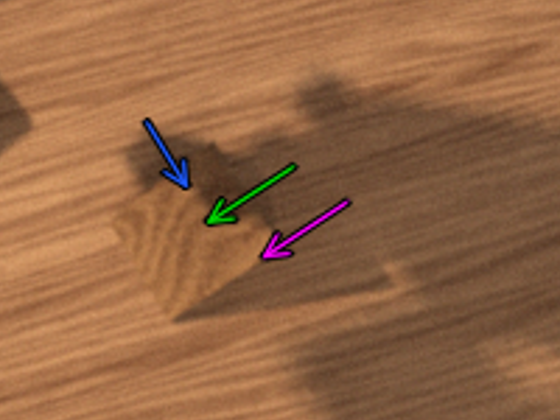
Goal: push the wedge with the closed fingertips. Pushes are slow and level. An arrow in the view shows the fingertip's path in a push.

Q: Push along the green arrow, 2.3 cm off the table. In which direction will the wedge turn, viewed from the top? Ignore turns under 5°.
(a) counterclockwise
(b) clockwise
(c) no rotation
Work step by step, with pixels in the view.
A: The push goes from [293, 166] to [209, 221].
In the view, it goes mostly left.
The center of mass is at [208, 223].
The push's line passes through the center of mass.
Pushing left, through the center of mass, slides it with almost no turn.
Answer: c
